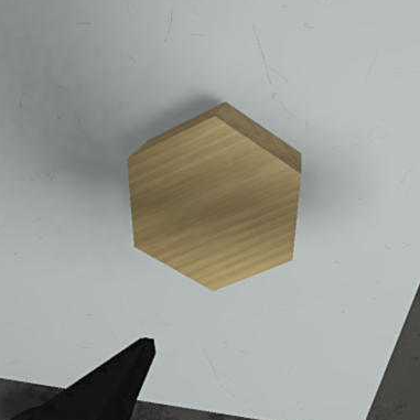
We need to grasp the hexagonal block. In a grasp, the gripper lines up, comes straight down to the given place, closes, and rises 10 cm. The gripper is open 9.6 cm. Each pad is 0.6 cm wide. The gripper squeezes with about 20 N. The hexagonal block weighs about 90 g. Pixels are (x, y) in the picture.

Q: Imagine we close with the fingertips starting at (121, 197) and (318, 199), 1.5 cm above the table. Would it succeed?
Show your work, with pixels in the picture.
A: Way in: clear.
The fingers overlap it by 1.5 cm from their tips.
Width at the pads: 7.6 cm
Once gripped, the pads press on it about 5° from head-on.
Weight: about 90 g
Center of mass: (219, 199), 0.0 cm horizontally from the middle of where it's gripped
The pads can hold that.
Answer: Yes
